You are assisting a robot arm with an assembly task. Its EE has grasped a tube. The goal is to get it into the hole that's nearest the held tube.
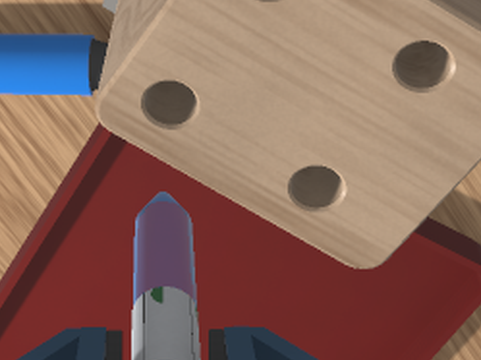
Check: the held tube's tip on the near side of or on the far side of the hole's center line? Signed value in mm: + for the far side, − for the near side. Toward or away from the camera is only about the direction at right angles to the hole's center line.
-5
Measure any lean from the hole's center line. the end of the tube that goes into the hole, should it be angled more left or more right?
right
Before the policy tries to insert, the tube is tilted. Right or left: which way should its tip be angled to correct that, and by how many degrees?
Right, 4 degrees
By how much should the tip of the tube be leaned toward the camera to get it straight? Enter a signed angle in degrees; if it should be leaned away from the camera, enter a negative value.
7°
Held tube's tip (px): (163, 197)
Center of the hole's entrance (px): (170, 104)
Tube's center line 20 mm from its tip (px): (164, 284)
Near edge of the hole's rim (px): (172, 82)
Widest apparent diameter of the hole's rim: 53 px
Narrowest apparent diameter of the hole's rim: 44 px
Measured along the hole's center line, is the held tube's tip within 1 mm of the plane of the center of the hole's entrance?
No
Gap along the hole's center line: 31 mm
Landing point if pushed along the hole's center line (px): (175, 79)
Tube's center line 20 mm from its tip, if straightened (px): (152, 298)
